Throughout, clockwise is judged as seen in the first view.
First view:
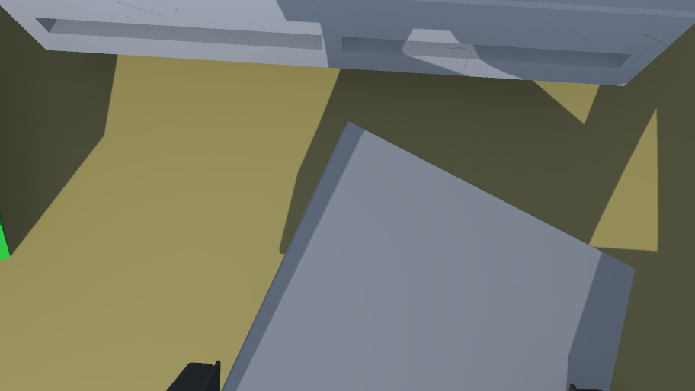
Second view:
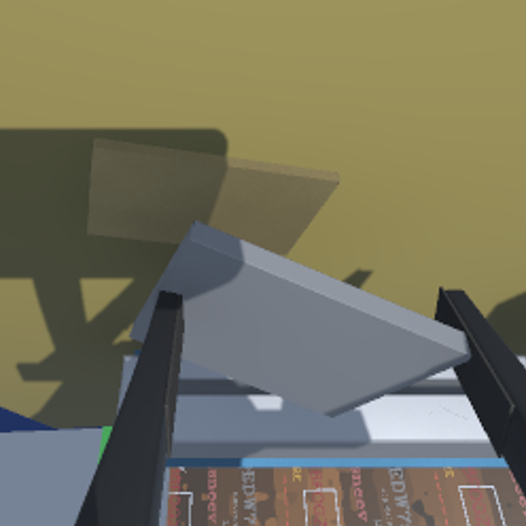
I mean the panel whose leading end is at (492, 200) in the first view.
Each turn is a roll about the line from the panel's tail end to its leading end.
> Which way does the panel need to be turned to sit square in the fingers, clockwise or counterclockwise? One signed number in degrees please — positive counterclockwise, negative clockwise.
14.5
